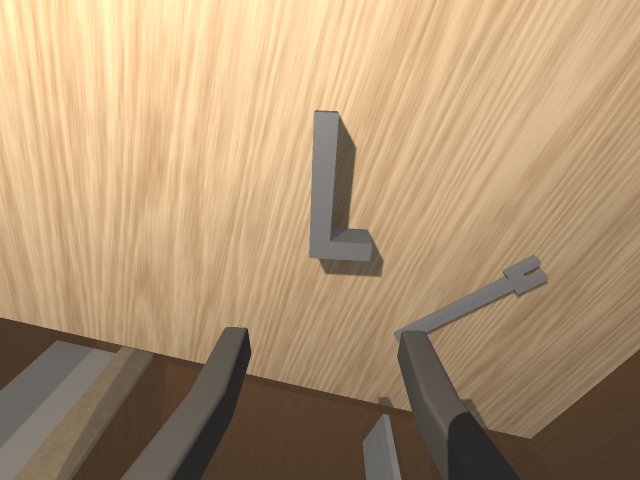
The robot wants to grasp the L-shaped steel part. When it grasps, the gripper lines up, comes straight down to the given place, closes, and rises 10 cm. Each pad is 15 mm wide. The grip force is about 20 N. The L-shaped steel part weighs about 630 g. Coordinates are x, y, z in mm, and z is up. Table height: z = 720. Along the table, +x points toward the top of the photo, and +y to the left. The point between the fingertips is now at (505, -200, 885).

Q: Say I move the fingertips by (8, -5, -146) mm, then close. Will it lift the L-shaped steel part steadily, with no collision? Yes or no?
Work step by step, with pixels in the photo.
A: Open fingertips: (297, 200) and (366, 201)
Their height above the table: 20 mm
Way in: clear.
The fingers overlap it by 10 mm from their tips.
Width at the pads: 17 mm
Once gripped, the pads press on it head-on.
Weight: about 630 g
Center of mass: (329, 202), 7 mm horizontally from the middle of where it's gripped
The pads can hold that.
Answer: Yes

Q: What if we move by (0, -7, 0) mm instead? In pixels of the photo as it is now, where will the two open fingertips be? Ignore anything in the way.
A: (267, 342) and (416, 345)

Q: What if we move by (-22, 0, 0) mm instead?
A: (255, 379) and (392, 382)

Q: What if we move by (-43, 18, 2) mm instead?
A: (219, 413) and (346, 416)

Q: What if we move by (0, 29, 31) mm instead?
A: (125, 421) and (322, 426)
